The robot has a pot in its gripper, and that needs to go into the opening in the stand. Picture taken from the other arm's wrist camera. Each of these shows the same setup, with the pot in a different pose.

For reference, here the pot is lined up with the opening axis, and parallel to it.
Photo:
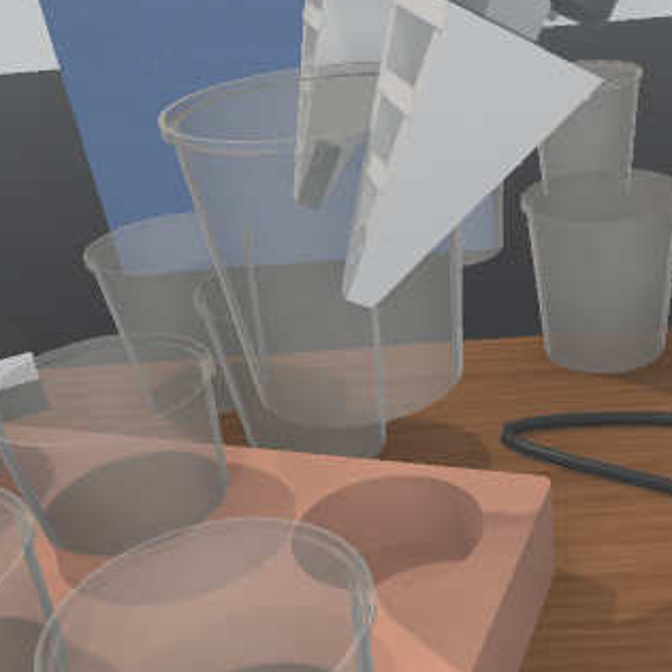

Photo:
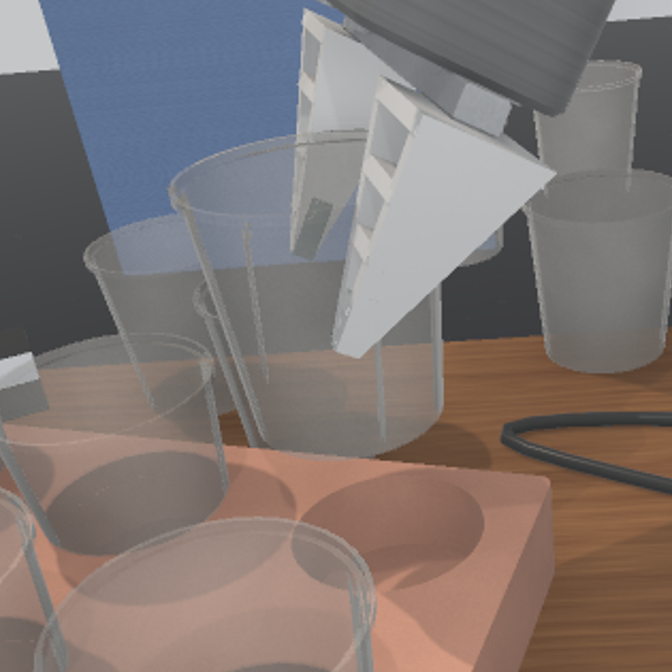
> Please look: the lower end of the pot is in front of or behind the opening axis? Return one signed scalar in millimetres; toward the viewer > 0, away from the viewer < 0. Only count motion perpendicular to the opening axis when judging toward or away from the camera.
-15
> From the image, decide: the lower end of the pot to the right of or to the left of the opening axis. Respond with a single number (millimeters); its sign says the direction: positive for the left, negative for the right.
4
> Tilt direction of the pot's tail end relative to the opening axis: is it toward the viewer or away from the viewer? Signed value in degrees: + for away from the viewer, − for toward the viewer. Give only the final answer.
0
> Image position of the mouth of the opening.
(387, 529)
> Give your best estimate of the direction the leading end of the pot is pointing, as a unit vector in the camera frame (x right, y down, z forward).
[0.08, 0.80, 0.59]
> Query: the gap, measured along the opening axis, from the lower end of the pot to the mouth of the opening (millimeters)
25

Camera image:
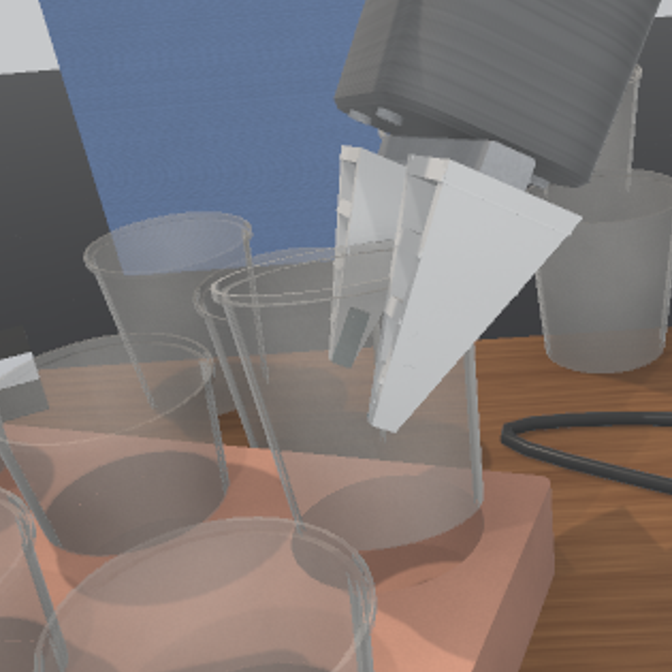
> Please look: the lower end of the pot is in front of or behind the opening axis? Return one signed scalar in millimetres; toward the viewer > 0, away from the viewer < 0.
3
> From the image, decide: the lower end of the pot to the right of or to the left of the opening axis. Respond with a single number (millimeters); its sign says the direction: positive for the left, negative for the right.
-1
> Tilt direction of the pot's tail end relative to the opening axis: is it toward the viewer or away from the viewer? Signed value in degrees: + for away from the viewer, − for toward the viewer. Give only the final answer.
12
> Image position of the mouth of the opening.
(387, 529)
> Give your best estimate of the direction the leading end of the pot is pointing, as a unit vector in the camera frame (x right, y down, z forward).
[0.14, 0.90, 0.40]
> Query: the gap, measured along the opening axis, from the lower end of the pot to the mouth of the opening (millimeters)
8

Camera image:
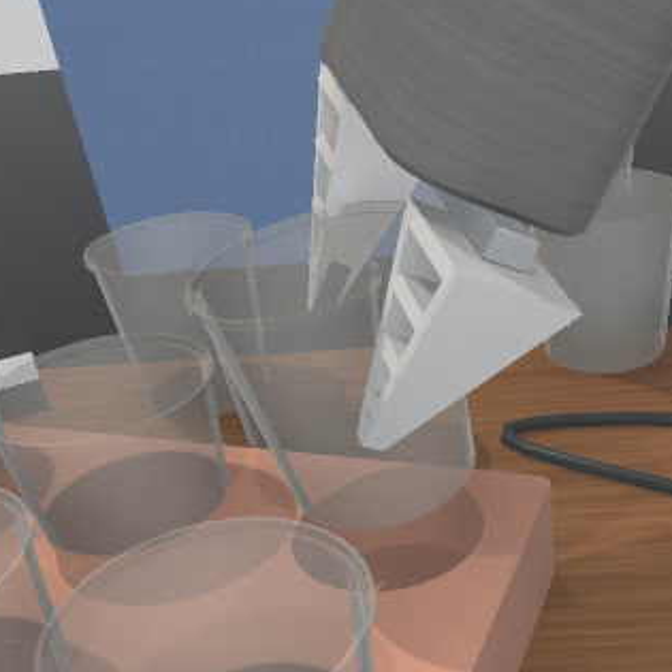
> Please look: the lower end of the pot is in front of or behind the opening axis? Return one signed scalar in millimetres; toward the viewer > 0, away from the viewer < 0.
-9
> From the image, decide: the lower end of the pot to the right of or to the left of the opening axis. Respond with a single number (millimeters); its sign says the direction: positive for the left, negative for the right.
-2
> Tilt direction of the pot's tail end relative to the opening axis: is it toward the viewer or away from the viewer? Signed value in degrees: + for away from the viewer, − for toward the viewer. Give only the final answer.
-1
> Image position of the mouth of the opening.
(387, 529)
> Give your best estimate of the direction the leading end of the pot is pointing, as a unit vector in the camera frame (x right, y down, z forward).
[0.21, 0.77, 0.60]
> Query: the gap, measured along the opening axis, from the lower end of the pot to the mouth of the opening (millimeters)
10

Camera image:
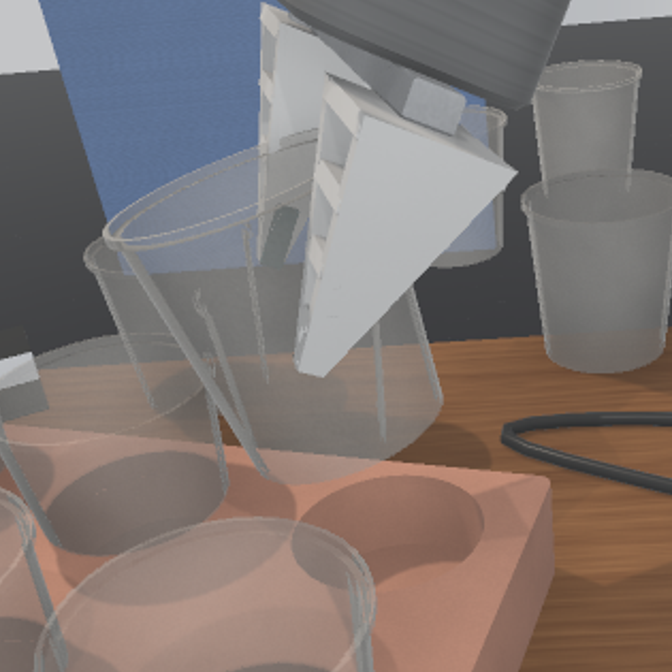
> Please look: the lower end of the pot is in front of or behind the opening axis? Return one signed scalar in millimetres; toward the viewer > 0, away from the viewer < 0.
1
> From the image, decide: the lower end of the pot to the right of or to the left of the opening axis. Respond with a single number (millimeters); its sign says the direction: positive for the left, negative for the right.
5
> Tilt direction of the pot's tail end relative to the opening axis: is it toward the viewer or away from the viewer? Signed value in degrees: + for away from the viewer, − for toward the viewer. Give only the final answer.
5
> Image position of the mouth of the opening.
(387, 529)
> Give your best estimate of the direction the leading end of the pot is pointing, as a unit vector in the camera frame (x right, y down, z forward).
[0.30, 0.79, 0.53]
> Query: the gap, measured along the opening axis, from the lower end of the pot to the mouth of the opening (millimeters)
30

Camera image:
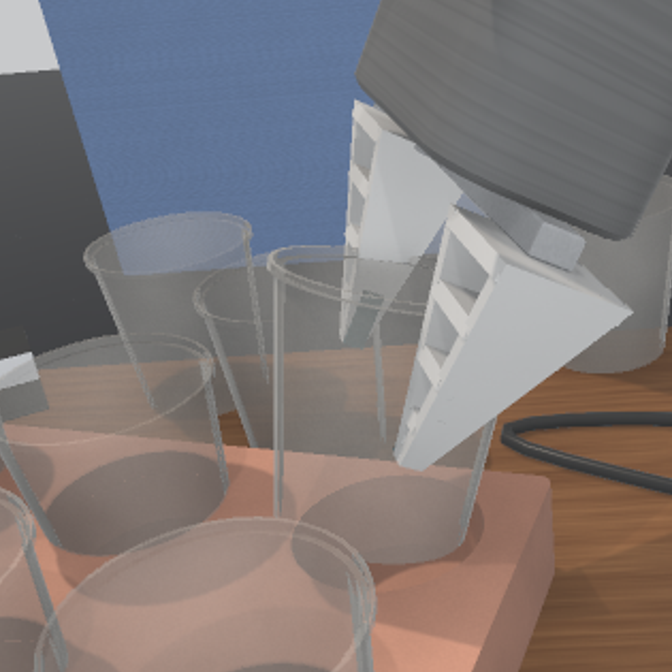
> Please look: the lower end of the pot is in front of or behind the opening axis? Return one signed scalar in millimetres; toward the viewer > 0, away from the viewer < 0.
5
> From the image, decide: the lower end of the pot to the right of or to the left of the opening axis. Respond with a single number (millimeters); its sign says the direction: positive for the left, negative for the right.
3
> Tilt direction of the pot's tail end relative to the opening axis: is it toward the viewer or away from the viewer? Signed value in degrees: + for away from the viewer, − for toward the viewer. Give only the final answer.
10
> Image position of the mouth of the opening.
(387, 529)
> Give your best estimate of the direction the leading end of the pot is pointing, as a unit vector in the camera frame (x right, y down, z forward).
[-0.16, 0.91, 0.39]
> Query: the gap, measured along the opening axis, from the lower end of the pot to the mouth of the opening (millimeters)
7

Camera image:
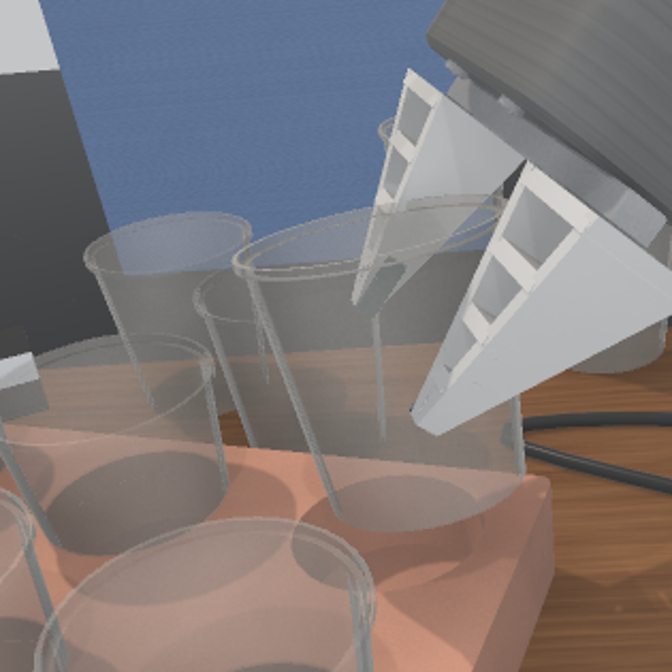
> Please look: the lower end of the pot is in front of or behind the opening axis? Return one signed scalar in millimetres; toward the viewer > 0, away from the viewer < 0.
9
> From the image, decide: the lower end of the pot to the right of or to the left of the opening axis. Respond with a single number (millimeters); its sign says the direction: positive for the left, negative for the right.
-11
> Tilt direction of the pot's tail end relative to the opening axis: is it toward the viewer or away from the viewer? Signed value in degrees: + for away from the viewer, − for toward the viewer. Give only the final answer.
10
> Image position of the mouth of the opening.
(387, 529)
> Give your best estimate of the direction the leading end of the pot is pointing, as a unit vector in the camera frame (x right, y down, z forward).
[0.18, 0.87, 0.45]
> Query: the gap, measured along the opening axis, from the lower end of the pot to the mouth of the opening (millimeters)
17

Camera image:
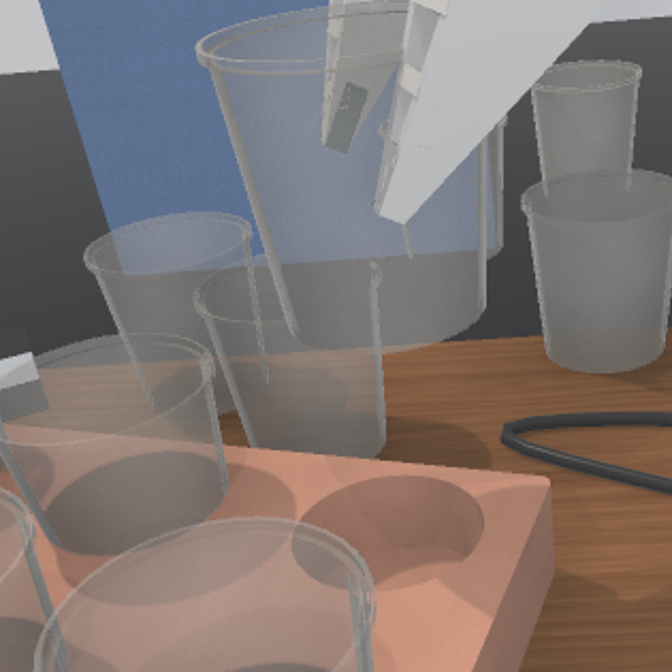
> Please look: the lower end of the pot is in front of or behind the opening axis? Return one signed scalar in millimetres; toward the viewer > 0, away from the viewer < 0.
-12
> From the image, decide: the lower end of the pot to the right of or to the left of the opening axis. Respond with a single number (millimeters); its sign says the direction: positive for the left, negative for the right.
-8
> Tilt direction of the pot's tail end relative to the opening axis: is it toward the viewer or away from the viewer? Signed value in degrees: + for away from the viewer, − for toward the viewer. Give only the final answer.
0
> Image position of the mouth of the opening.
(387, 529)
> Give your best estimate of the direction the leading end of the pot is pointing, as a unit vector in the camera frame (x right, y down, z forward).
[0.08, 0.80, 0.59]
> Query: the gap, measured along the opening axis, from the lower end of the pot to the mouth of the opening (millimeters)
50
